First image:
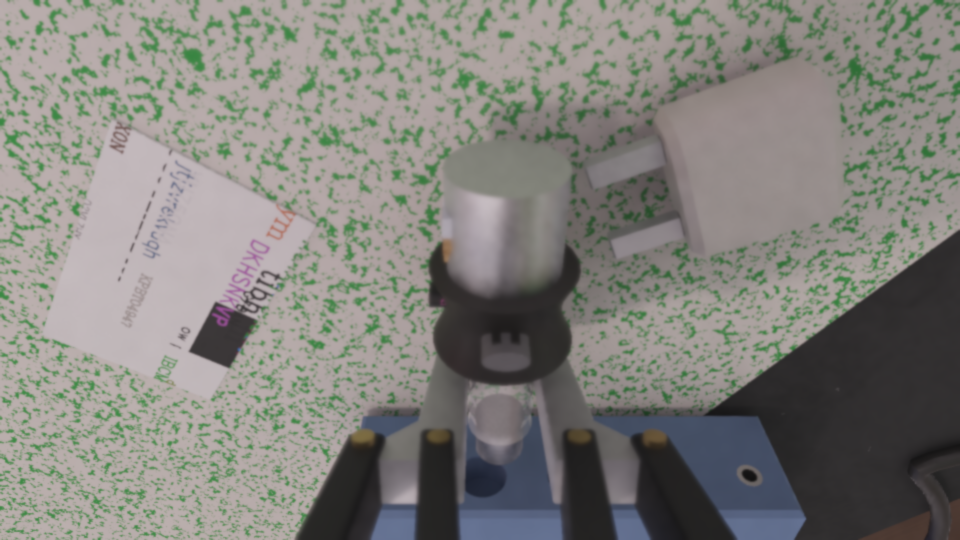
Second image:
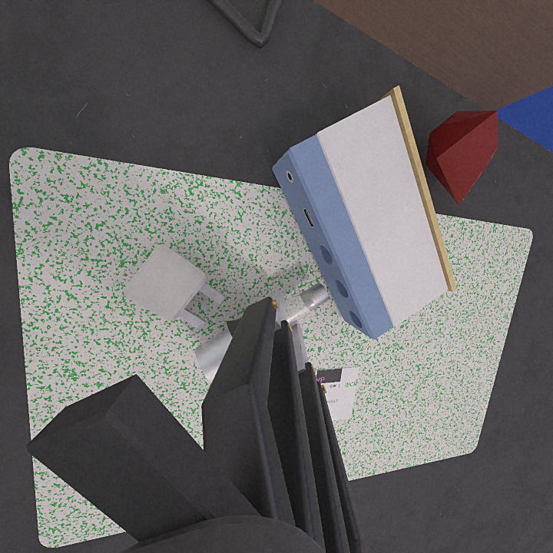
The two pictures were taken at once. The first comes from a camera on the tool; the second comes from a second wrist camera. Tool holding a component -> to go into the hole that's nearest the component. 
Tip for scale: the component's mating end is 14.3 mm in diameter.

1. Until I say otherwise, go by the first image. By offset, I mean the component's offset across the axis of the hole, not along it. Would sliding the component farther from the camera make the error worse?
Yes
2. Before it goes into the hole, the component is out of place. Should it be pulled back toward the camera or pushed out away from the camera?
Pulled back
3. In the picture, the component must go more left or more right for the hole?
More left
